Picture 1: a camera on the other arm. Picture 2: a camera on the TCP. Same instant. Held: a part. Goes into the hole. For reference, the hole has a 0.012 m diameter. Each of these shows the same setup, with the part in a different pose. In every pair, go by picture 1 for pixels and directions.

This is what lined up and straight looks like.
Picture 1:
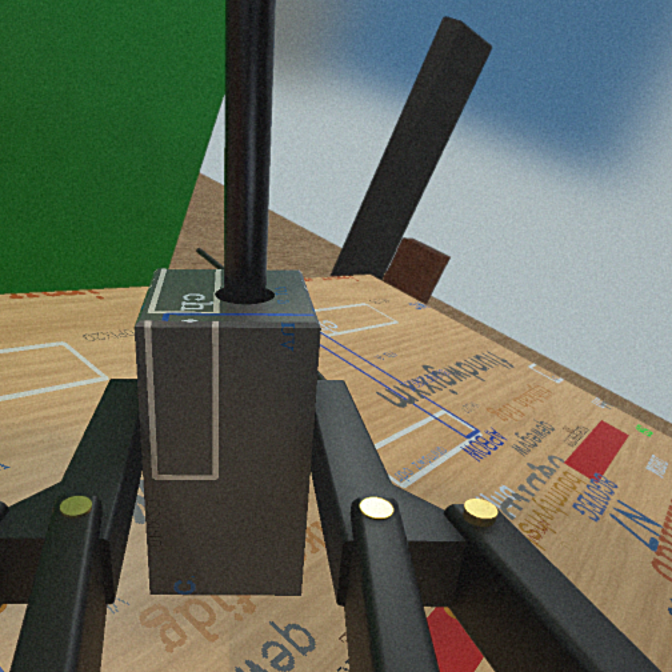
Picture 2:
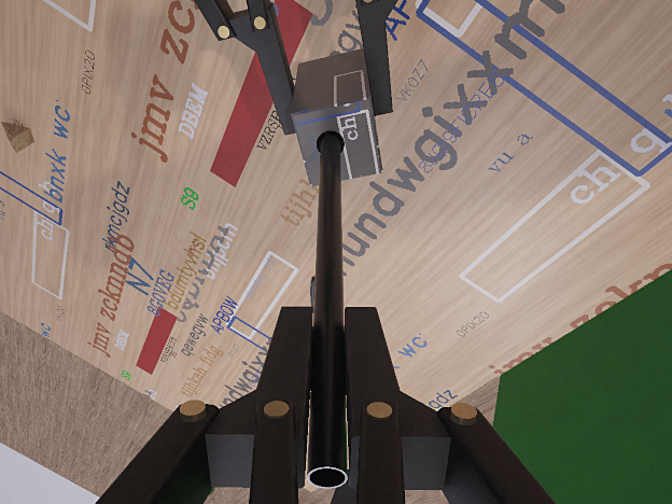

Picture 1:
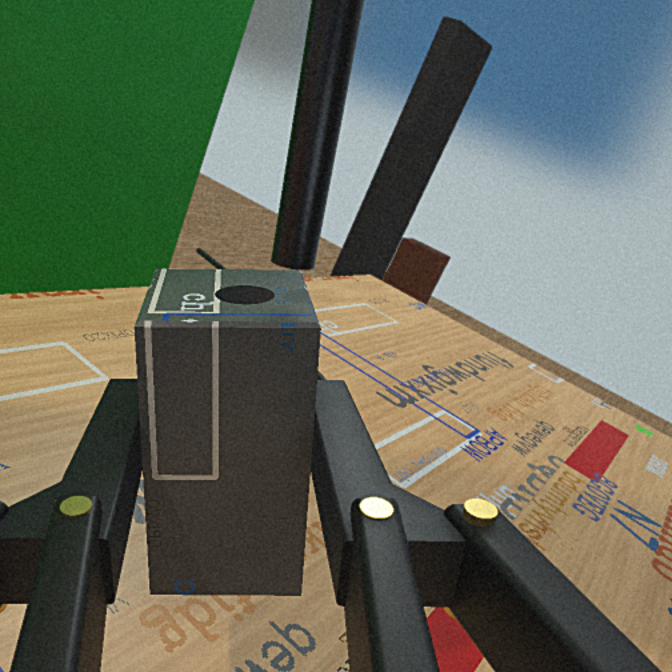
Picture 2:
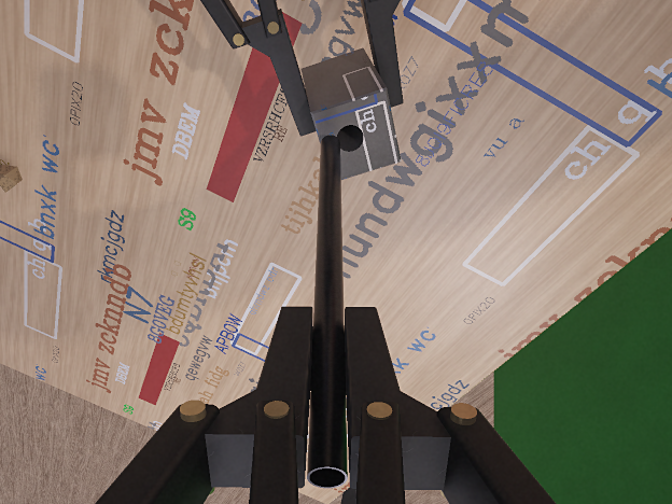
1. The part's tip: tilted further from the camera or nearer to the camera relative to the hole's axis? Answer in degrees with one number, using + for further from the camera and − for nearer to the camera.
-1

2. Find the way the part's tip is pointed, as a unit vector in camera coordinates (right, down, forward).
[-0.12, 0.90, 0.42]

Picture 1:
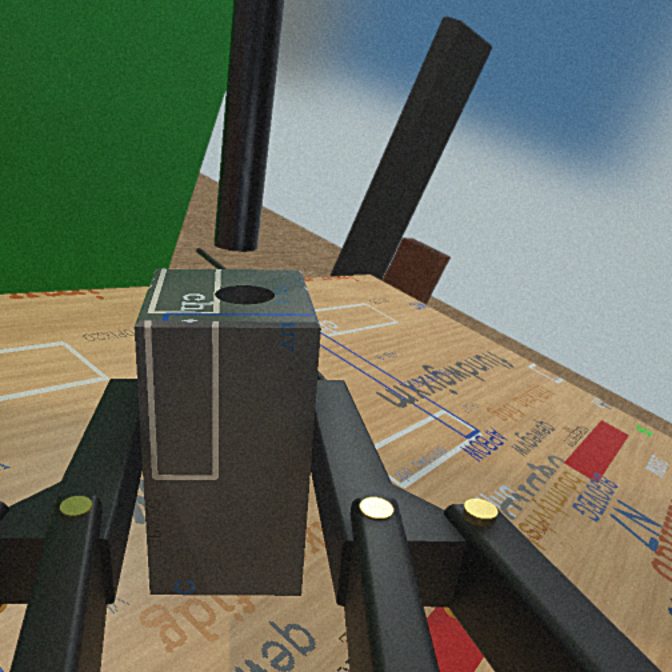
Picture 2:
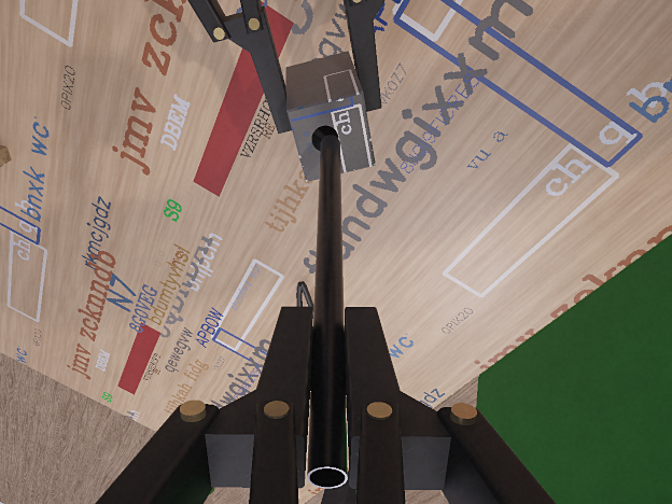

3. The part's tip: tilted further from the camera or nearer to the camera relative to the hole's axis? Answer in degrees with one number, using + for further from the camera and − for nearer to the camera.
-1

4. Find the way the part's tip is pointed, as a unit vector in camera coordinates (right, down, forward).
[-0.09, 0.91, 0.41]

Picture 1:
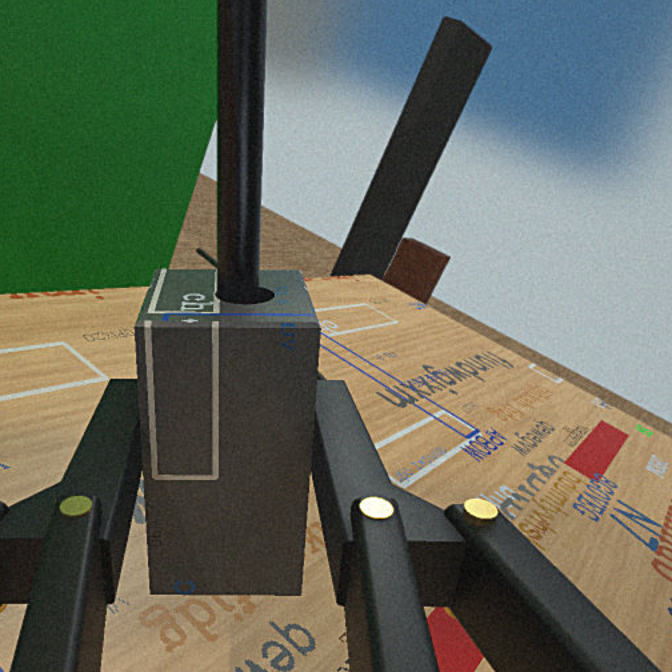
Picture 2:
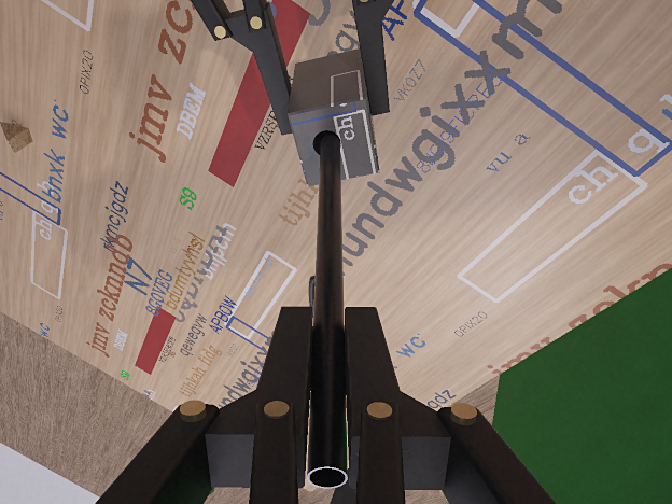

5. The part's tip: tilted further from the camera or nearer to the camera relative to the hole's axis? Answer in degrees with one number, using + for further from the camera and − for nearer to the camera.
0

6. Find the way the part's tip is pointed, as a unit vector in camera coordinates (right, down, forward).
[-0.01, 0.90, 0.43]

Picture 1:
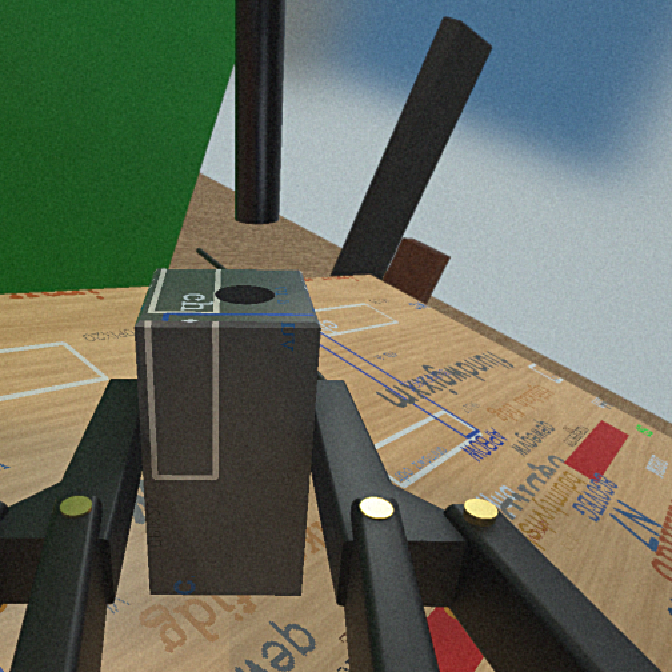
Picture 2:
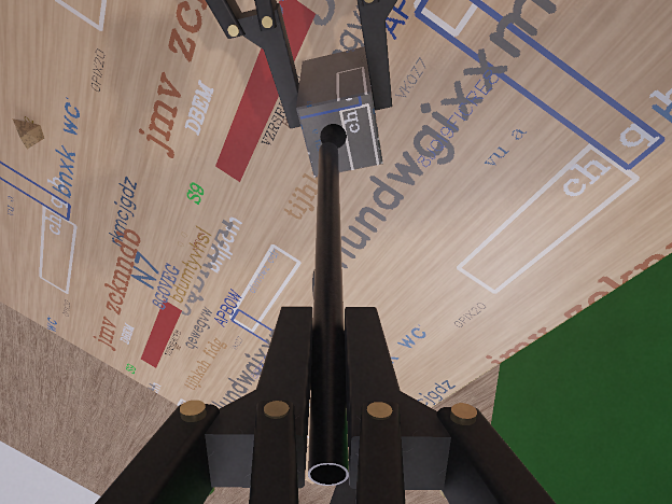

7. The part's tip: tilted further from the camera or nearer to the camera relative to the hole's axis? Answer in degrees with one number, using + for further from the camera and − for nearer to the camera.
2

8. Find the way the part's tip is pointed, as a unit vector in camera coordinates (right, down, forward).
[0.01, 0.89, 0.46]

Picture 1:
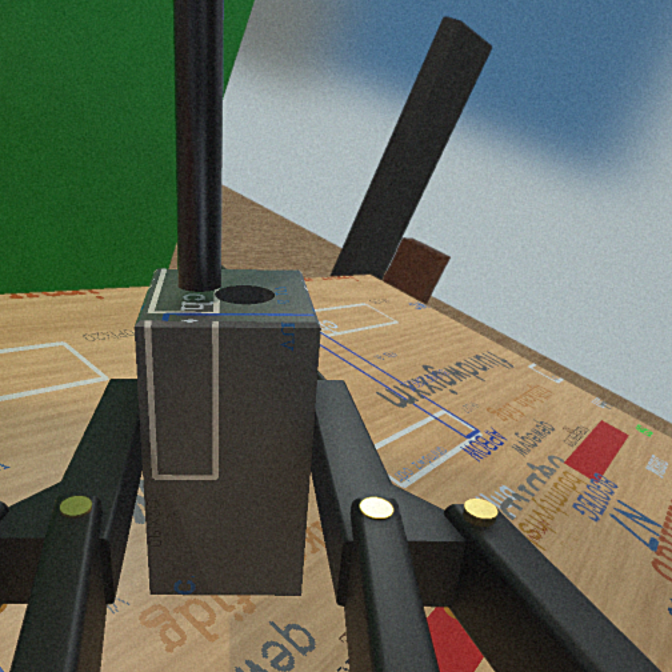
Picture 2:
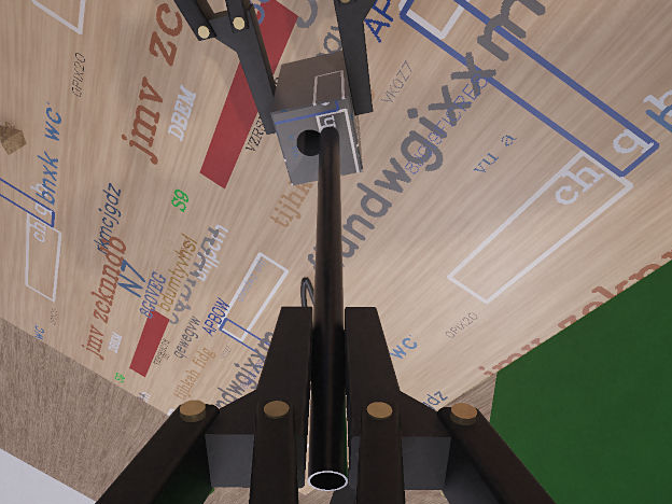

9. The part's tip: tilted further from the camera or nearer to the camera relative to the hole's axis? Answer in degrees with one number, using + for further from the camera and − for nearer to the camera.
-2

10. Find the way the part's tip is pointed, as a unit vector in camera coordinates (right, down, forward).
[-0.01, 0.92, 0.40]
